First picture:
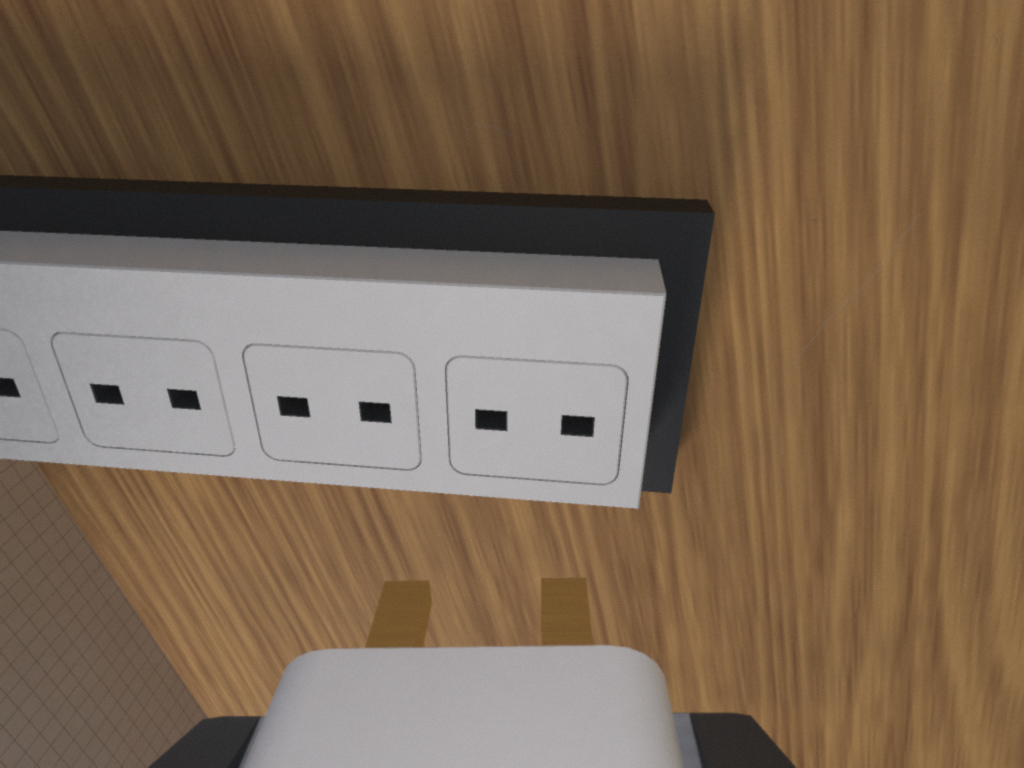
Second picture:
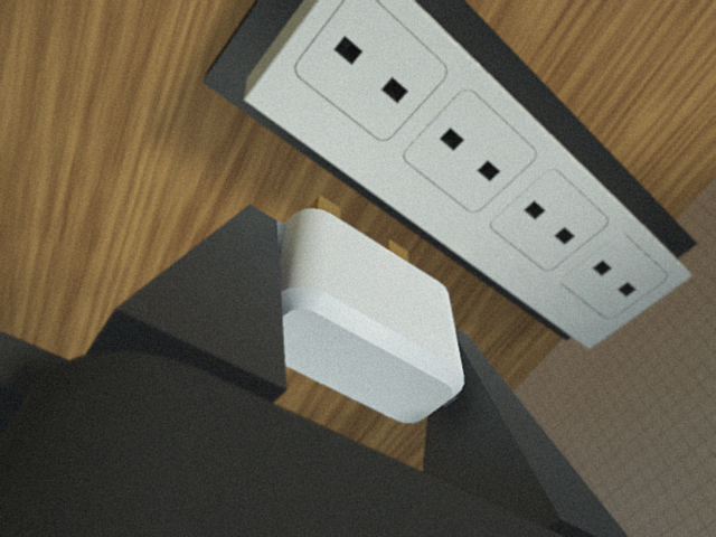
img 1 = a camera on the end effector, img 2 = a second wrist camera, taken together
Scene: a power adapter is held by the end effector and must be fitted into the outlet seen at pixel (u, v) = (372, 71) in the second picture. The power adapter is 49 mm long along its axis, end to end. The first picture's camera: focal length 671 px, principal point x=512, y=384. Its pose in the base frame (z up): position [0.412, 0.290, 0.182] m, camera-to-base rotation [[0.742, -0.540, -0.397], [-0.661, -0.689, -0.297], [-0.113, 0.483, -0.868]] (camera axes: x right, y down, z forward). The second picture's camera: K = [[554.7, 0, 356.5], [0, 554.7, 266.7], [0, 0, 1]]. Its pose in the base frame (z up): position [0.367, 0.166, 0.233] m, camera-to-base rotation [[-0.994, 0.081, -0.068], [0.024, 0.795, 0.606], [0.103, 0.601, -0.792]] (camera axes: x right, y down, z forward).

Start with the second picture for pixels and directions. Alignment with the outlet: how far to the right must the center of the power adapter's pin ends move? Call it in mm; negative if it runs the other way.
16
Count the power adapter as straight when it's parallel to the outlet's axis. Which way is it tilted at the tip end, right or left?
right
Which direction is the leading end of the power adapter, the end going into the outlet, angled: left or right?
right
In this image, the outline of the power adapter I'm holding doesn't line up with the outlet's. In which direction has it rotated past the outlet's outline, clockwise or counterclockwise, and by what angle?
Counterclockwise, 4°.
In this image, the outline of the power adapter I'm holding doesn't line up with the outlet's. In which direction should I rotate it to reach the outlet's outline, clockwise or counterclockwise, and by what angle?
Clockwise, 4°.
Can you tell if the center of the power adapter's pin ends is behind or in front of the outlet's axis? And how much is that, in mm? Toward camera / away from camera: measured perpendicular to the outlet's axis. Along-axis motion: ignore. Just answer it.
behind, 12 mm
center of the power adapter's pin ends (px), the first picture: x=486, y=587
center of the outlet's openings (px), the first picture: x=534, y=423
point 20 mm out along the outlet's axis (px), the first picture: x=526, y=469
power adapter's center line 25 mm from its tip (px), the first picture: x=470, y=748
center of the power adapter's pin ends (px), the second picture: x=360, y=228
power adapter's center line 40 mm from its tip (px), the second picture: x=360, y=338
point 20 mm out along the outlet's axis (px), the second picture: x=379, y=90
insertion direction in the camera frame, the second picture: [-0.10, -0.60, 0.79]
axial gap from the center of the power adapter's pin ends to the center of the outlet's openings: 76 mm
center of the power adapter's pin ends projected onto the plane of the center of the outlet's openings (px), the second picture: x=338, y=115
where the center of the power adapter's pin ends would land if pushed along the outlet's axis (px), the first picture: x=532, y=352
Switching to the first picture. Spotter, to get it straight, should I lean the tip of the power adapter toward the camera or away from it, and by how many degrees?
Toward the camera, 5°
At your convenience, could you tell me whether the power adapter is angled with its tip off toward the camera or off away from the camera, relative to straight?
Away
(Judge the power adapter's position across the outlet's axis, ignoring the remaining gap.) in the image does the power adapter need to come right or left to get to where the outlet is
right
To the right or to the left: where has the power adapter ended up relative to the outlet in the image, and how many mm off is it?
To the left, 3 mm
